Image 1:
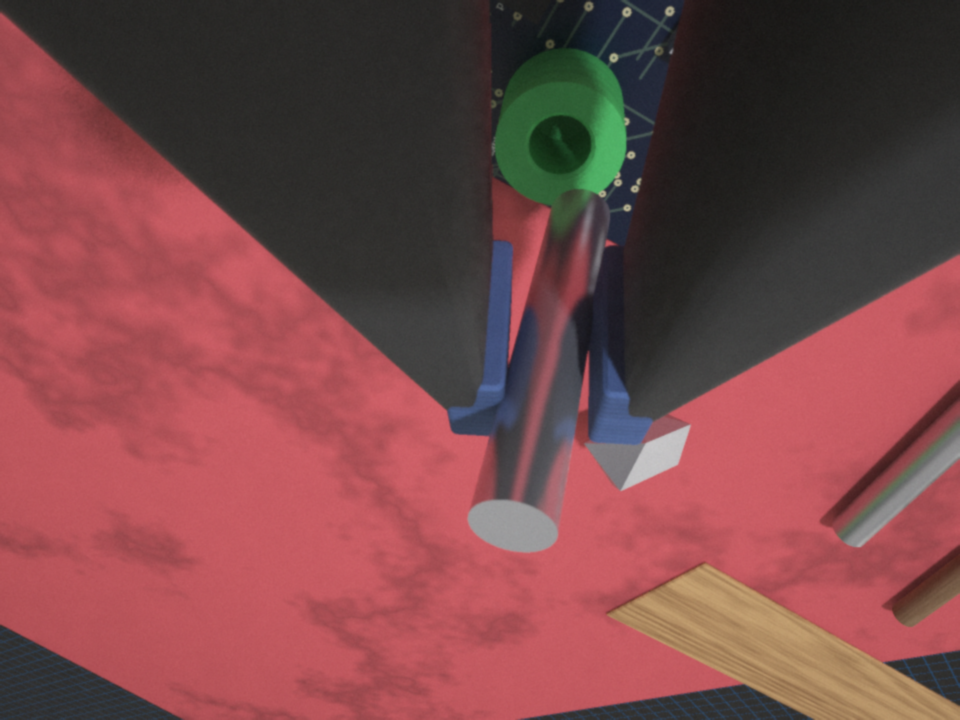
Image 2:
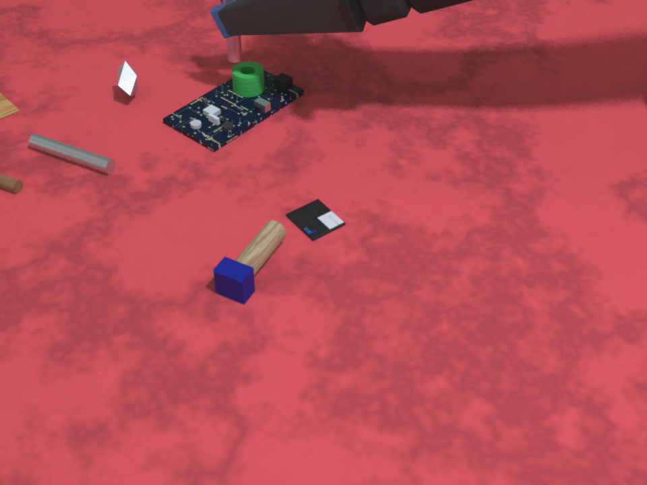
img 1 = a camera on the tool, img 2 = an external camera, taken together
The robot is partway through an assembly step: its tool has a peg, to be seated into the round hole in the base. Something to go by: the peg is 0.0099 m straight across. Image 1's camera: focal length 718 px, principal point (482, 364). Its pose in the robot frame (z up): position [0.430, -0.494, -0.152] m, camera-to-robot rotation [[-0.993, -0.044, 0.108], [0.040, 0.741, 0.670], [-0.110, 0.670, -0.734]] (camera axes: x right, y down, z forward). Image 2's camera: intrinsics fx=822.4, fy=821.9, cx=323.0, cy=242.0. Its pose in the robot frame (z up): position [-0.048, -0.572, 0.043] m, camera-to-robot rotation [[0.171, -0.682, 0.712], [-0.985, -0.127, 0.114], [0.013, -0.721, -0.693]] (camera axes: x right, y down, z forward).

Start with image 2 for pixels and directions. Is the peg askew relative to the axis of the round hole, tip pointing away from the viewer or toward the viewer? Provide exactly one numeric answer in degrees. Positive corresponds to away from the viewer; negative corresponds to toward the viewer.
-7
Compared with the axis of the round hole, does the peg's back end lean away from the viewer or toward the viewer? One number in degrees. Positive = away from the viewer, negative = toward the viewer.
7
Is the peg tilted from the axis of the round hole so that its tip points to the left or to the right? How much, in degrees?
1 deg right
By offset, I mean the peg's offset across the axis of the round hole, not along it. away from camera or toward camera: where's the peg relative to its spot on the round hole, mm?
toward camera, 2 mm
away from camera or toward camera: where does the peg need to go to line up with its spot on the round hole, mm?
away from camera, 2 mm
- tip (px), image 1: (580, 215)
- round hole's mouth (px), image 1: (559, 147)
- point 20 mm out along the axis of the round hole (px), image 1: (555, 207)
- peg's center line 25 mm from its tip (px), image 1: (558, 312)
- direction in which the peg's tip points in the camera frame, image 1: [0.21, -0.70, 0.69]
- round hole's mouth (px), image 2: (247, 69)
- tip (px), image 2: (235, 59)
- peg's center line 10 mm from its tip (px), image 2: (234, 45)
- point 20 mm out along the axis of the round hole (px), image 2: (246, 44)
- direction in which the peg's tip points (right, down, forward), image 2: [0.02, 0.79, 0.61]
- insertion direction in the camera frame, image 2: [-0.01, 0.72, 0.69]
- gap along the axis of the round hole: 10 mm
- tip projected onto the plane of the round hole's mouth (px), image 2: (236, 71)
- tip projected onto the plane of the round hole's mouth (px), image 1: (580, 186)
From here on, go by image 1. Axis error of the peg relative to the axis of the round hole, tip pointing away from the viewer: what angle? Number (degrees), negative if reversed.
-3
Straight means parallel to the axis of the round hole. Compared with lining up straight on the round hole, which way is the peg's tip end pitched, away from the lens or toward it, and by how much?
Toward the lens, 3°
